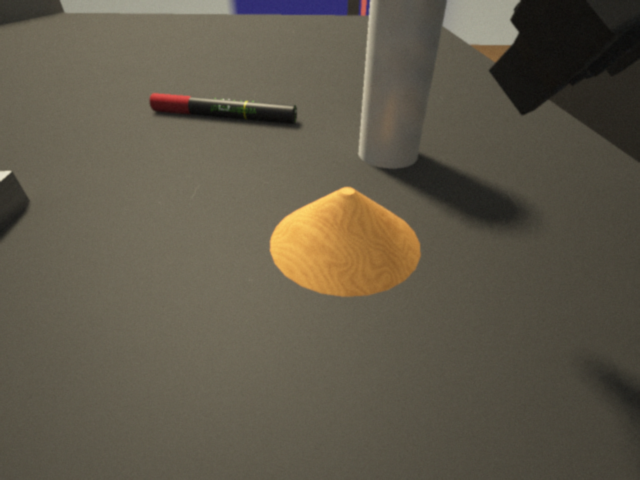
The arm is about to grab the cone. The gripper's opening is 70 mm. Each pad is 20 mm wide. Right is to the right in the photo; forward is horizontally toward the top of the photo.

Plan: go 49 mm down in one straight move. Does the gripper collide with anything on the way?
No
